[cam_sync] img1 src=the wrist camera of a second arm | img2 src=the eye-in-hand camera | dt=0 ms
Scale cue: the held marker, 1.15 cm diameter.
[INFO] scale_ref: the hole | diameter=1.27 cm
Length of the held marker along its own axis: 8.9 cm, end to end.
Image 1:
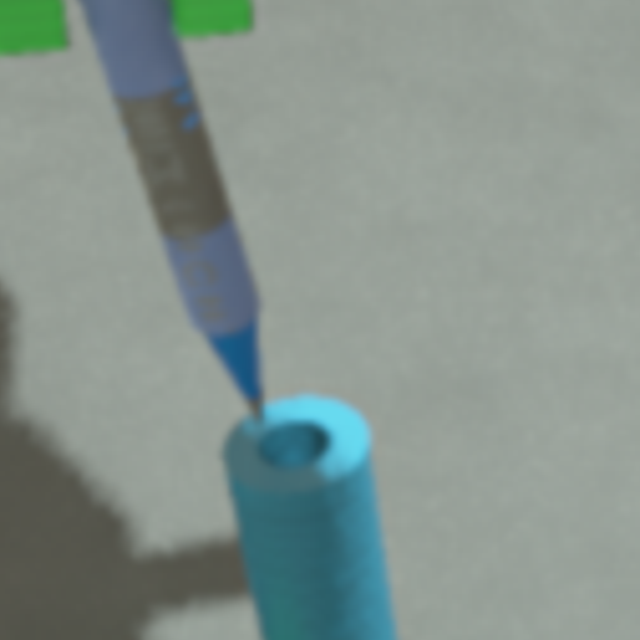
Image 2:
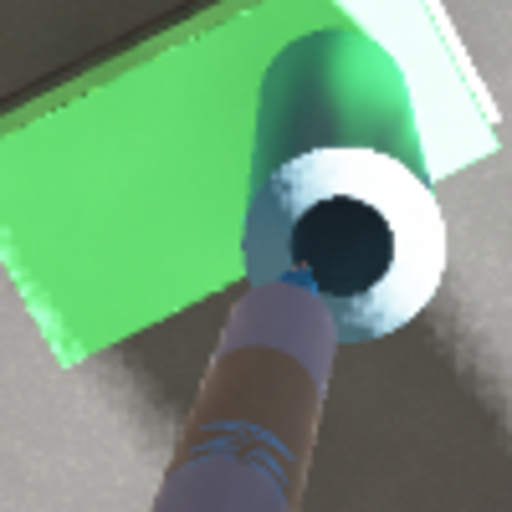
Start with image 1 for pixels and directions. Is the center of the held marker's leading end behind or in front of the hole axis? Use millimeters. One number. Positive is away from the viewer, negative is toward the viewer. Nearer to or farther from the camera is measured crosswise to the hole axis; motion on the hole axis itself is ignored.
-0.4
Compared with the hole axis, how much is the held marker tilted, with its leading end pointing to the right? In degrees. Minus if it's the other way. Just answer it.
5.8
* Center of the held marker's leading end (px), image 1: [261, 419]
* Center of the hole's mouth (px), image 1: [295, 443]
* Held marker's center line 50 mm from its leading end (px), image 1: [174, 155]
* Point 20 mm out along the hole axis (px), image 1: [277, 345]
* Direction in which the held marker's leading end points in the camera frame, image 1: [0.17, 0.76, 0.62]
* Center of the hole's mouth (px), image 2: [342, 246]
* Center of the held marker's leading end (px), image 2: [303, 266]
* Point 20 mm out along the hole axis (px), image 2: [346, 306]
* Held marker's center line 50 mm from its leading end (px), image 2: [243, 454]
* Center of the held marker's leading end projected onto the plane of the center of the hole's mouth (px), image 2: [303, 247]
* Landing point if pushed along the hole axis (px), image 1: [267, 450]
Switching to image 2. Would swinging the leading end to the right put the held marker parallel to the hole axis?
No
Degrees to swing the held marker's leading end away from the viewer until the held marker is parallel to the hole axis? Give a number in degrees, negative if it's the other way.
-0.4
